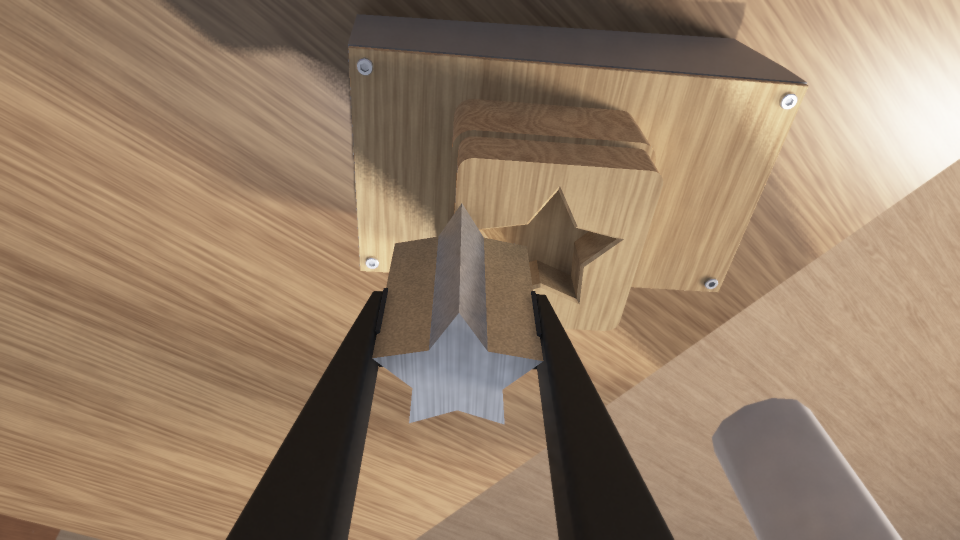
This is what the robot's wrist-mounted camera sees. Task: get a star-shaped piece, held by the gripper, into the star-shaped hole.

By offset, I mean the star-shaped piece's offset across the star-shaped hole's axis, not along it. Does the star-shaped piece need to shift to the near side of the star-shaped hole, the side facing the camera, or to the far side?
far

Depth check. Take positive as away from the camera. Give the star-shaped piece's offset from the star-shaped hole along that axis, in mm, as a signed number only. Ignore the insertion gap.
-7

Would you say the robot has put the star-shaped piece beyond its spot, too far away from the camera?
No

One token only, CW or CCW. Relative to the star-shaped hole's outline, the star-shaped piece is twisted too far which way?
CCW

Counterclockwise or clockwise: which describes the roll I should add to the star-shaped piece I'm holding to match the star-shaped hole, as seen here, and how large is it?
Clockwise, 3°.

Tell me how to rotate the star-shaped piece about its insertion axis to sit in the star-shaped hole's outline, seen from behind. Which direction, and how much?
Clockwise, 3 degrees

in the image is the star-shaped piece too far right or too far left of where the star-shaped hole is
too far left

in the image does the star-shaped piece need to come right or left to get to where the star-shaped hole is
right

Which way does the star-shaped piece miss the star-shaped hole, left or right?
left
